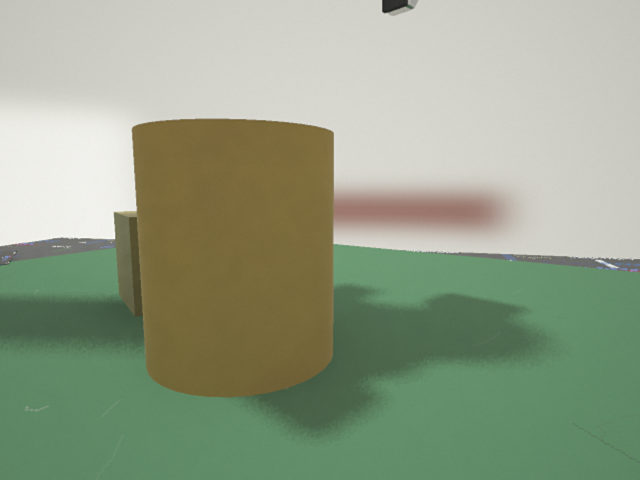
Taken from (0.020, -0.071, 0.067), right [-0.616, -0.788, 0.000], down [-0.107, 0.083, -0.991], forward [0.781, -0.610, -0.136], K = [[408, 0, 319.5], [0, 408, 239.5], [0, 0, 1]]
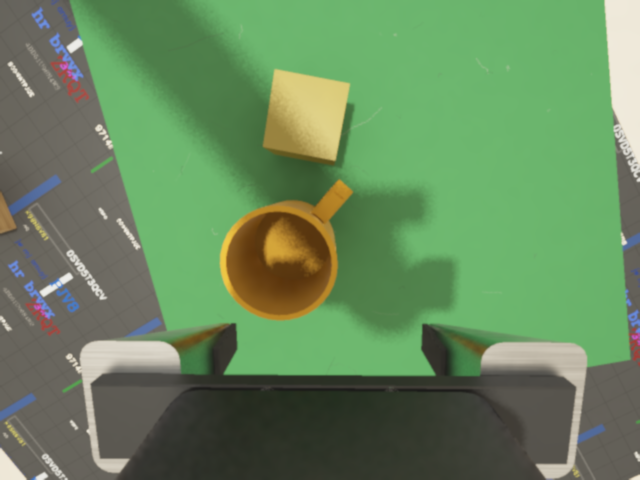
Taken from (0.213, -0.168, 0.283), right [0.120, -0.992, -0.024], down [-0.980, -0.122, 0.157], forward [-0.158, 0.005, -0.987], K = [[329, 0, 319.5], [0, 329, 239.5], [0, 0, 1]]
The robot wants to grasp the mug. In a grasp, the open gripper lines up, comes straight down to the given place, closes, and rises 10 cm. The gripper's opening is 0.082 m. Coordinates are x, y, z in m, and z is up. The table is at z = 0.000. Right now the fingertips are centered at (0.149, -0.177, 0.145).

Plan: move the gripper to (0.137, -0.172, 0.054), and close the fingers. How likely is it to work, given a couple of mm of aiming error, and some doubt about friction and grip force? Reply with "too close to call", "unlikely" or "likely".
unlikely
